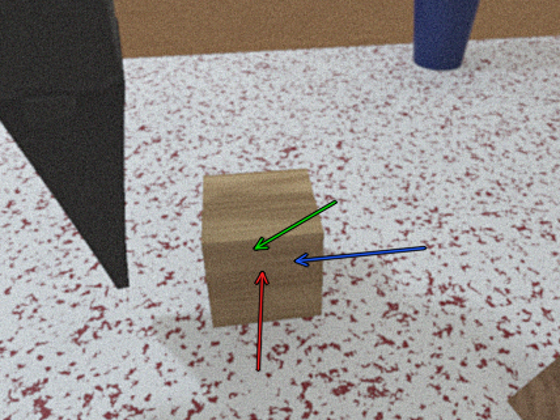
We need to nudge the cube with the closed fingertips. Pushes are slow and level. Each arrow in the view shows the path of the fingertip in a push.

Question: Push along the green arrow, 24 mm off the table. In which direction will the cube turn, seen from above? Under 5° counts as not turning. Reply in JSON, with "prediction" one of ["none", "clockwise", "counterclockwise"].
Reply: {"prediction": "counterclockwise"}
